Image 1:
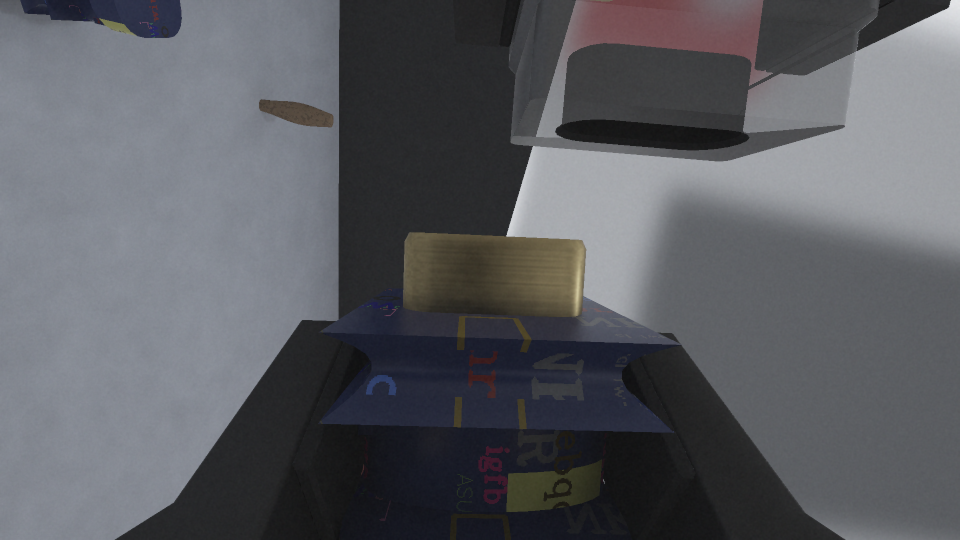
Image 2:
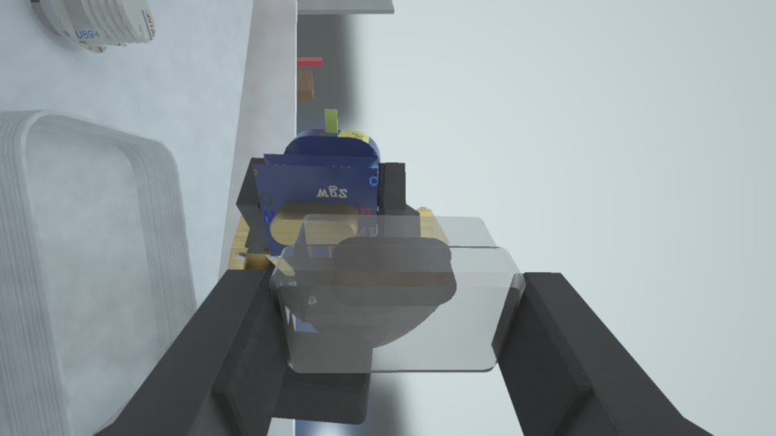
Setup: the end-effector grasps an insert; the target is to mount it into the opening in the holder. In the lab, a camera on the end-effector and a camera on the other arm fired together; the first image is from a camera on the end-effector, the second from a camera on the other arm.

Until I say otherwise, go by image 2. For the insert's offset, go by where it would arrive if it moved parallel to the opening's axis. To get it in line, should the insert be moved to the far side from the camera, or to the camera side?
To the camera side, 8.6 mm.
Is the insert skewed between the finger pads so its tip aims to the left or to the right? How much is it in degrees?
0°
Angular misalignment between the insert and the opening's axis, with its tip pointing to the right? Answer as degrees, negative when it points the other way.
-2
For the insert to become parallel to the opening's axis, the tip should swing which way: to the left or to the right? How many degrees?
right, 2°
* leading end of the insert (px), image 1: (495, 236)
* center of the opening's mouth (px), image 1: (648, 136)
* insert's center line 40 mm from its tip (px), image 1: (484, 479)
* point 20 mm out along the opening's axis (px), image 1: (635, 255)
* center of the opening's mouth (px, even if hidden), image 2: (392, 258)
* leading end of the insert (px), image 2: (312, 233)
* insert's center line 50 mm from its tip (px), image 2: (335, 173)
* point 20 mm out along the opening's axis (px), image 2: (390, 218)
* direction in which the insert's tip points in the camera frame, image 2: [0.00, 0.51, -0.86]
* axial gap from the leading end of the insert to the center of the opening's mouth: 18.5 mm
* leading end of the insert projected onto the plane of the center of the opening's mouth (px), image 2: (300, 271)
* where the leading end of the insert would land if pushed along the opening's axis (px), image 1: (505, 114)
